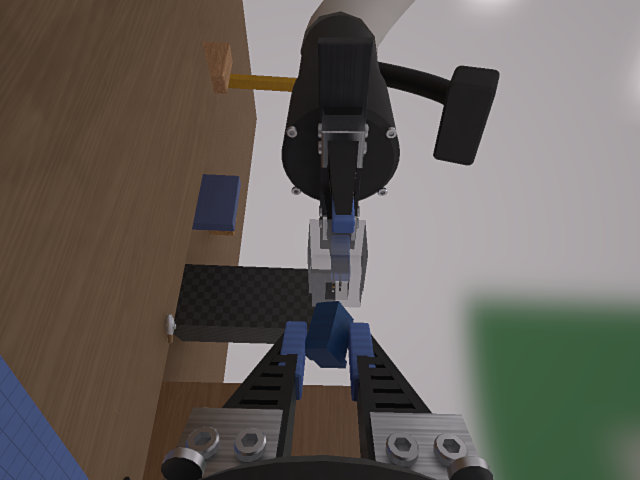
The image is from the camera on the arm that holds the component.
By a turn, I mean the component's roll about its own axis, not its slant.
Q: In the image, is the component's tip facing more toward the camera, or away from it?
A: away
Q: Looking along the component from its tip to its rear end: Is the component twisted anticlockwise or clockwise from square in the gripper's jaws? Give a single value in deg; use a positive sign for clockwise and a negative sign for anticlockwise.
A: 29
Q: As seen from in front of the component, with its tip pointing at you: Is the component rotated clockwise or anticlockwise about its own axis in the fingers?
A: clockwise
